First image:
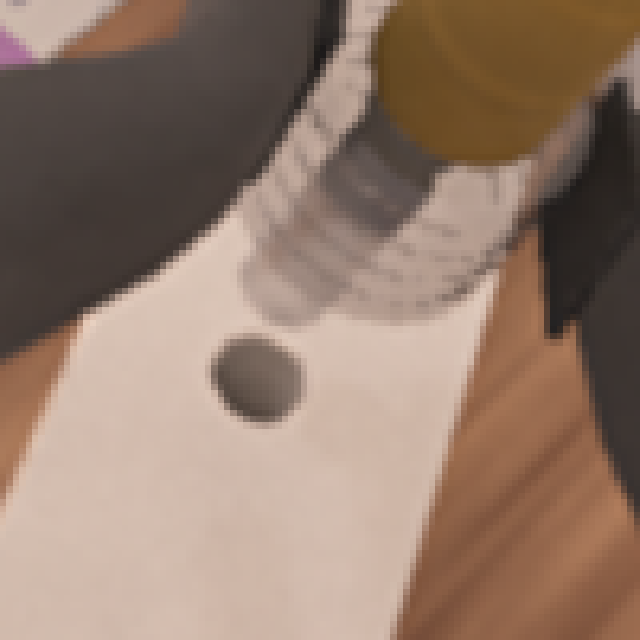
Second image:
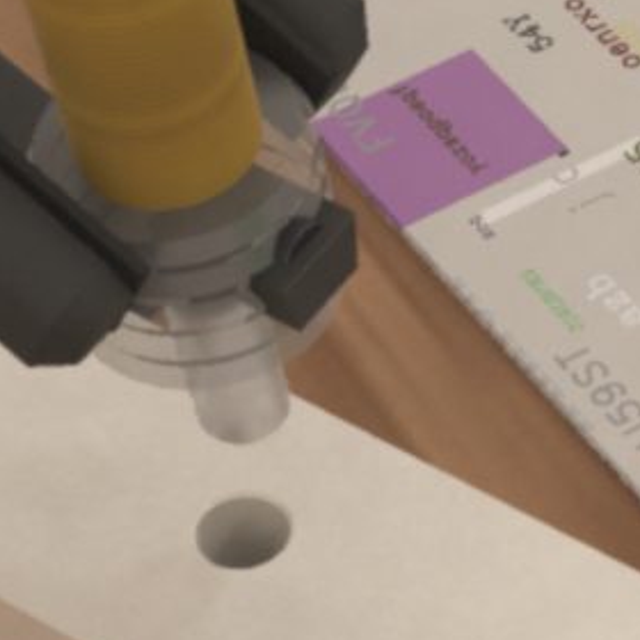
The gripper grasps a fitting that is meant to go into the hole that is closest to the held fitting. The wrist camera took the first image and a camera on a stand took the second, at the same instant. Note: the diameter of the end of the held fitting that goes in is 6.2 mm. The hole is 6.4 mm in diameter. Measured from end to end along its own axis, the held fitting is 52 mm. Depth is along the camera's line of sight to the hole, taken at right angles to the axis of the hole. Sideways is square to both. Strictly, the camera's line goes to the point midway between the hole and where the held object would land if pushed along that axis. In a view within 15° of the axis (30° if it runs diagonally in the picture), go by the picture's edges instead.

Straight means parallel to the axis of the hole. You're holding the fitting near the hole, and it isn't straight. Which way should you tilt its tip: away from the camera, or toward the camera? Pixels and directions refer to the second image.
toward

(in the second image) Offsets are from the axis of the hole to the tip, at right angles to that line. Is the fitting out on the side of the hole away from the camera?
Yes
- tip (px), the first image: (284, 285)
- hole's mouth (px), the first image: (260, 377)
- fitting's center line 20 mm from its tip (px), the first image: (419, 129)
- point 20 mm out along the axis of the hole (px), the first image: (359, 228)
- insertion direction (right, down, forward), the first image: [-0.36, 0.57, 0.74]
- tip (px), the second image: (244, 408)
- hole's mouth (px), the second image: (241, 529)
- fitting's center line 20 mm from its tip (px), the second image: (186, 201)
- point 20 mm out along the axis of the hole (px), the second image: (202, 323)
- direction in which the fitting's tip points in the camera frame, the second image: [0.05, 0.52, 0.85]
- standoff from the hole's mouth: 10.6 mm
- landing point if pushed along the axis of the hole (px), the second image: (263, 514)
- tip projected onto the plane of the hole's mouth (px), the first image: (235, 361)

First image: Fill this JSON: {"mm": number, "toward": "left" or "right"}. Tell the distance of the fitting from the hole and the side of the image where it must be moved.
{"mm": 2.0, "toward": "right"}

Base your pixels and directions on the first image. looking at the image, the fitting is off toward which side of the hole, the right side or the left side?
the left side
